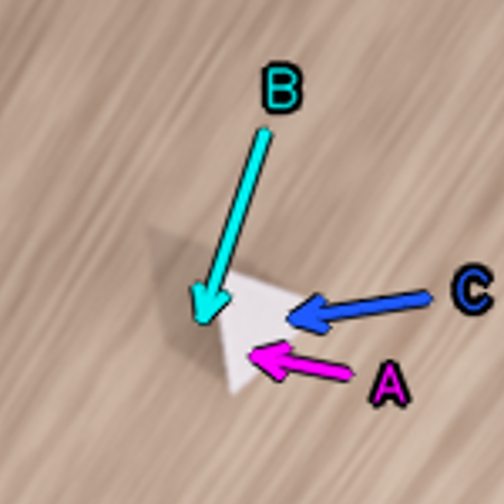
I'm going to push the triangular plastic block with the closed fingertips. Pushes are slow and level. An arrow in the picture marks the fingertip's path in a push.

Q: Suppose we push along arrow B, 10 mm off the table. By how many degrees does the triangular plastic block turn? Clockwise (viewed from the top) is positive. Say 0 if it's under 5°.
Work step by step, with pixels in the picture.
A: The push goes from (264, 133) to (202, 317).
In the picture, it goes mostly down.
The center of mass is at (255, 323).
The push's line passes left of the center of mass.
Pushing down, left of the center of mass, turns it counterclockwise.
Answer: -68
